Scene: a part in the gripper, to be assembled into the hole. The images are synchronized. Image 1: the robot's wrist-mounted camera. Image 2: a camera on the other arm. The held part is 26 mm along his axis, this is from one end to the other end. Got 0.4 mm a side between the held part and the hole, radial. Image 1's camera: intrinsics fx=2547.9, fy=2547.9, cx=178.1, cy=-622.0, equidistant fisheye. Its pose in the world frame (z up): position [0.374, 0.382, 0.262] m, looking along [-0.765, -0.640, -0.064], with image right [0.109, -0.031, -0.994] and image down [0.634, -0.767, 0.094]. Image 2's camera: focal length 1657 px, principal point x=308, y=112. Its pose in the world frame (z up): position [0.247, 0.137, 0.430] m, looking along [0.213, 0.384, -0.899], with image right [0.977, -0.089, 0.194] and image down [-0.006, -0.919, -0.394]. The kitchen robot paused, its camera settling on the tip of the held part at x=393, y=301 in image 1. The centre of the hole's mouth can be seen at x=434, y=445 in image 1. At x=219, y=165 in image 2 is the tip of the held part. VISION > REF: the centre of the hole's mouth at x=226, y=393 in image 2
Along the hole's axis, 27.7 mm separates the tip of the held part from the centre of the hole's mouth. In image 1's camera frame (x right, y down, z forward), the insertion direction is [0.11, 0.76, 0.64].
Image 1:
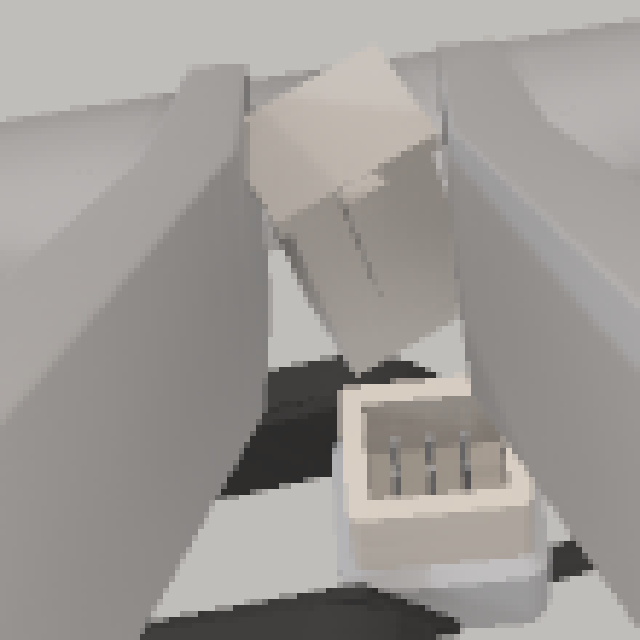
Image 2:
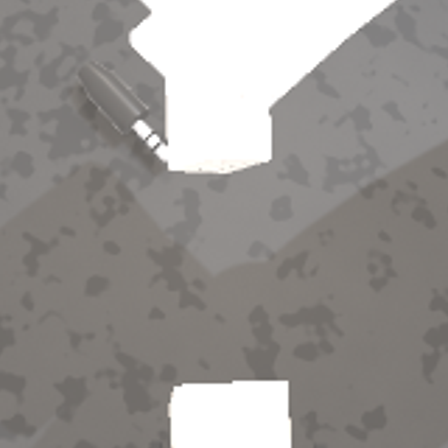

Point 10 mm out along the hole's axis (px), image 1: x=430, y=394
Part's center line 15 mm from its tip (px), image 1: x=356, y=207
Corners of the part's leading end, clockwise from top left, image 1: x=305, y=297, x=429, y=226, x=483, y=305, x=356, y=378
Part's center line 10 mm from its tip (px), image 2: x=216, y=86
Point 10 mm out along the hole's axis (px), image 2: x=221, y=311
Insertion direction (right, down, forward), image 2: [0.07, 0.95, -0.31]
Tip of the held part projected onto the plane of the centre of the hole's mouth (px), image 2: x=232, y=390
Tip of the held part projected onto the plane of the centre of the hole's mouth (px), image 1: x=408, y=454
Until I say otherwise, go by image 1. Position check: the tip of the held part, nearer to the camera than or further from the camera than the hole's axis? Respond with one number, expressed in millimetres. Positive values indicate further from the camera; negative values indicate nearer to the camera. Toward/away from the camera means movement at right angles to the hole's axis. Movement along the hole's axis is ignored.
-0.6
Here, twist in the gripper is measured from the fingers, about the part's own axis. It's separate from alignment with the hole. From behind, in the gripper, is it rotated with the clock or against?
against
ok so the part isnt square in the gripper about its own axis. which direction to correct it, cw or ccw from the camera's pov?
cw
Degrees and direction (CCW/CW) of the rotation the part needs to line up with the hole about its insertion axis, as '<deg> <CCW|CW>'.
24 CW
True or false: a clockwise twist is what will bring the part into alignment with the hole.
True
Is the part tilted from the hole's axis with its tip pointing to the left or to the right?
Right
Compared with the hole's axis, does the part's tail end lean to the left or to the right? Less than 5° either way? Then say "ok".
Left
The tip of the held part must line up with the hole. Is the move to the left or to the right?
Right
